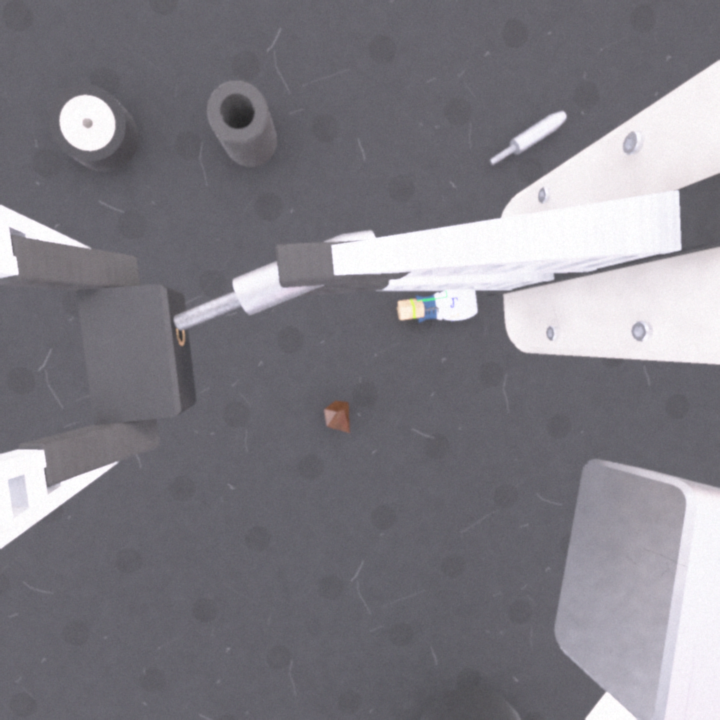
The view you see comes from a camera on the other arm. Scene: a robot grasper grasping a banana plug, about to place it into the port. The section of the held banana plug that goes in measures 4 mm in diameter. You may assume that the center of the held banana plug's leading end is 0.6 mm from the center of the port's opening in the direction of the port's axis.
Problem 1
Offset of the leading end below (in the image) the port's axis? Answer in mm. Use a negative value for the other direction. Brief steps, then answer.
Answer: Leading end at (176, 324), port at (180, 333)
Gap along the axis ≈ 0.6 mm
Pushed straight in, it lands at (173, 324)
Its miss has a component of 9.4 px up in the image
Scale that way ≈ 3.95 px/mm
Offset = 9.4 / 3.95 = 2.4 mm
Answer: -2.4

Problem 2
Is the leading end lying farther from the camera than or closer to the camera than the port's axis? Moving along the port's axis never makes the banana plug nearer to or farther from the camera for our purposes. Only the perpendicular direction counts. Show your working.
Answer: Leading end at (176, 324), port at (180, 333)
Gap along the axis ≈ 0.6 mm
Pushed straight in, it lands at (173, 324)
Its miss has a component of 5.3 px closer to the camera
Scale that way ≈ 1.14 px/mm
Offset = 5.3 / 1.14 = 4.6 mm
Answer: closer

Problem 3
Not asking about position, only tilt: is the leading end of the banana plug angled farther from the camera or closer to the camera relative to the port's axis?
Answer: farther

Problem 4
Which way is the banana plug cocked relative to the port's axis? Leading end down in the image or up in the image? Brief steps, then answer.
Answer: Leading end at (176, 324)
20 mm back along its center line: (250, 293)
If it were straight, that would be at (258, 317)
The difference has a component of 23.5 px up in the image
At about 4.02 px/mm, that's 23.5 / 4.02 = 5.8 mm
Its back end leans asin(5.8 / 20) = 17° that way, so its leading end points down in the image
Answer: down

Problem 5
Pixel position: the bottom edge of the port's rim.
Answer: (181, 341)

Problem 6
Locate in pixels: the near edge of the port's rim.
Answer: (177, 333)

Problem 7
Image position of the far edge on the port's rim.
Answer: (182, 332)

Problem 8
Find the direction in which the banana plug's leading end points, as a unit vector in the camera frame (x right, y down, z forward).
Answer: [-0.93, 0.37, 0.04]

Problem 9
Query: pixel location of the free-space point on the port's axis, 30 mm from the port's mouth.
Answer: (296, 323)

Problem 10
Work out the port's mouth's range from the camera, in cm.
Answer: 11.6 cm

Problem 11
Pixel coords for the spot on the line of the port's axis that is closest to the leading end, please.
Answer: (182, 332)

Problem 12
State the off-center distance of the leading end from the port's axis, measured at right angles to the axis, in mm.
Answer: 5.2
